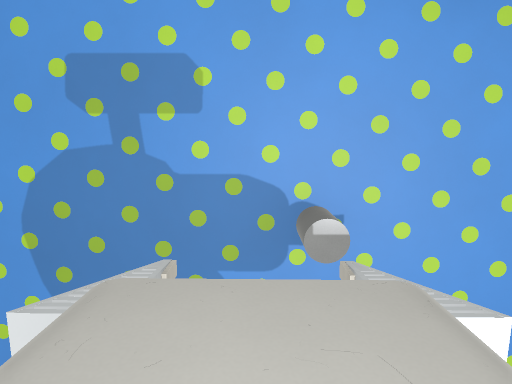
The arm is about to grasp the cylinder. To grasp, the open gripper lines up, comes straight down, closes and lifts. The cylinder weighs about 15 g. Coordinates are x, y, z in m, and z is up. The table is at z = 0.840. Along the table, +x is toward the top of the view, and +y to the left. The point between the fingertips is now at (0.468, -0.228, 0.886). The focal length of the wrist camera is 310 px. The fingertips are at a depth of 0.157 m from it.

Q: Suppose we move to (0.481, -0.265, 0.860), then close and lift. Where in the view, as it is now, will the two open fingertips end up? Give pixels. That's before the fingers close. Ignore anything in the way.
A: (250, 228) and (392, 229)

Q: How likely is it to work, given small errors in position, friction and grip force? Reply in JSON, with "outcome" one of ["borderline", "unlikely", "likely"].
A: {"outcome": "likely"}

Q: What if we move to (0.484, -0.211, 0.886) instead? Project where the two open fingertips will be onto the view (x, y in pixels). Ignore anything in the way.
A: (142, 235) and (306, 236)

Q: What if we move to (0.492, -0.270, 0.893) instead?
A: (259, 224) and (434, 225)

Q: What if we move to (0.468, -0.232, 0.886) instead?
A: (185, 267) and (347, 268)

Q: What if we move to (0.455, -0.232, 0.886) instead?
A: (185, 290) and (345, 292)

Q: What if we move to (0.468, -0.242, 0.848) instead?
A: (214, 243) and (345, 244)
